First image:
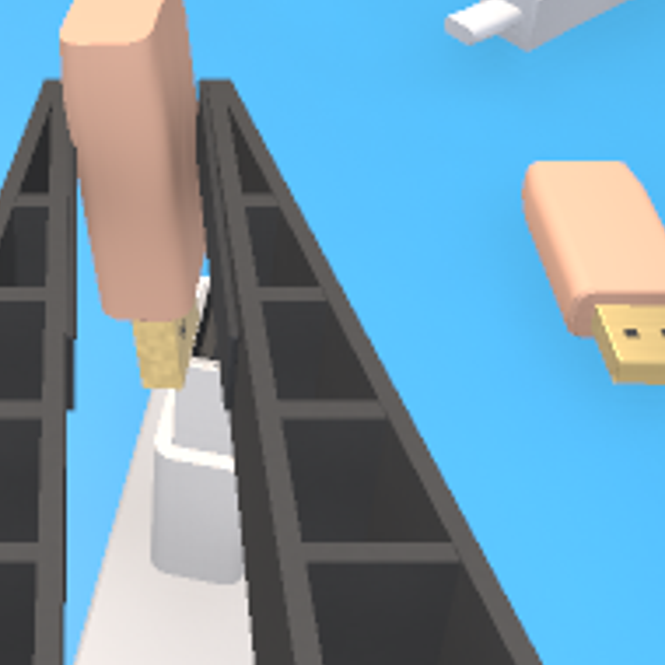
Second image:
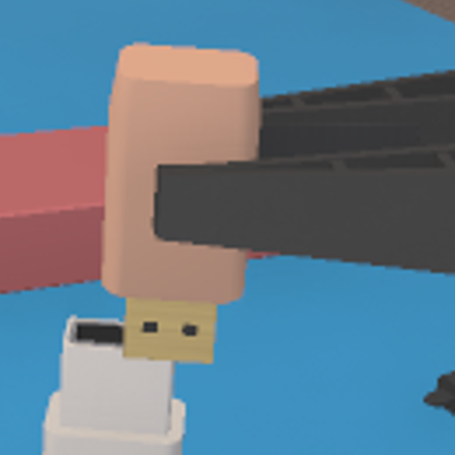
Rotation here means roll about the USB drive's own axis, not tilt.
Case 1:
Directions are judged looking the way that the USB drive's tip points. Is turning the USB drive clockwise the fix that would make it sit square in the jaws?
No

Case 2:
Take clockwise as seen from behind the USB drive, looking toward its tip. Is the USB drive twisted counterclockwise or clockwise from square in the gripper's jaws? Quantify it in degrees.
Clockwise, 13 deg

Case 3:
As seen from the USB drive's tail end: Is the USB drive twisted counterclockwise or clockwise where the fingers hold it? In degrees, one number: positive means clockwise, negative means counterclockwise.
13

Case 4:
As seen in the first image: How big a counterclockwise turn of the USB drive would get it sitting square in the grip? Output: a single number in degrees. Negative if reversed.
13
